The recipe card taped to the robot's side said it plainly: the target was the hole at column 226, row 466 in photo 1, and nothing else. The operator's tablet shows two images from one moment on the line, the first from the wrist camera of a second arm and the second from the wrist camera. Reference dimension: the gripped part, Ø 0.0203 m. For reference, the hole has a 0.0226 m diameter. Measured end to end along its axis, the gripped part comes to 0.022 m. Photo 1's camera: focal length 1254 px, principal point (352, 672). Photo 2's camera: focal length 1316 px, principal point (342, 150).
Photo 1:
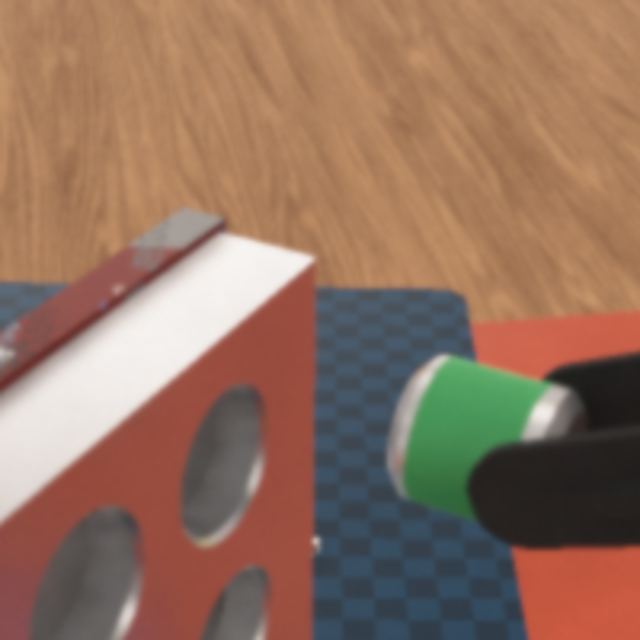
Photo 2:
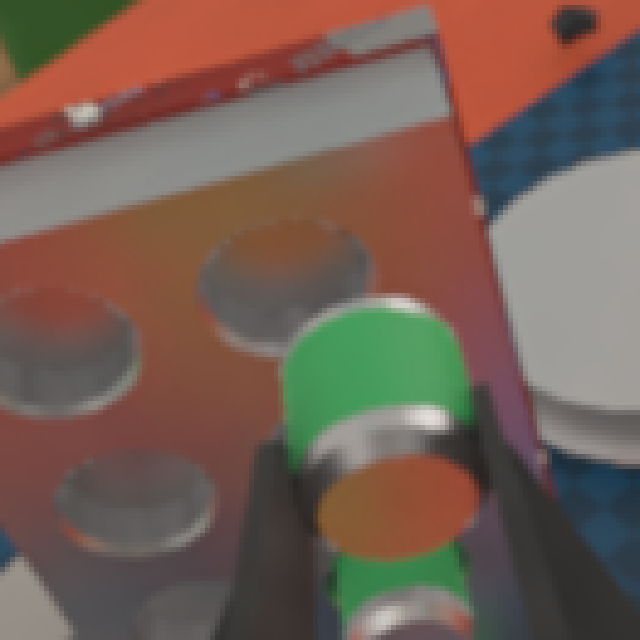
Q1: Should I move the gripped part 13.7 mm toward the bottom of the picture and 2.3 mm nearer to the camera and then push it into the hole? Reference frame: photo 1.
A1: Yes. It's already straight, so go ahead.
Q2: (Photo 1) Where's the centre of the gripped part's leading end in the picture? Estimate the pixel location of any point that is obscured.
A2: (412, 423)
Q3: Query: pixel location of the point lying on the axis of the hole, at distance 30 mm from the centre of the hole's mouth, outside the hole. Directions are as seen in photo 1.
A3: (412, 528)
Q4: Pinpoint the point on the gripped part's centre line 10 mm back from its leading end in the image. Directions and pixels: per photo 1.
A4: (478, 443)
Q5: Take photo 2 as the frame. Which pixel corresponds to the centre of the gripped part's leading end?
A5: (368, 352)
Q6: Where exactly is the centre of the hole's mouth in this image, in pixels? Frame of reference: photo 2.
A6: (287, 290)
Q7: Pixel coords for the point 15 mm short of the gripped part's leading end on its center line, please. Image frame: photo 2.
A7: (387, 452)
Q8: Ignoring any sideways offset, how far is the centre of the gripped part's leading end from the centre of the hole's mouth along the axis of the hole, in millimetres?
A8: 24.6 mm
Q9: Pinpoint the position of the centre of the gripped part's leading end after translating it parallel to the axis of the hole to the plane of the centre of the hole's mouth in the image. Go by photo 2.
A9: (342, 217)
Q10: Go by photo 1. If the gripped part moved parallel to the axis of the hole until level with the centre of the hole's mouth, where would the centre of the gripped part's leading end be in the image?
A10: (259, 377)
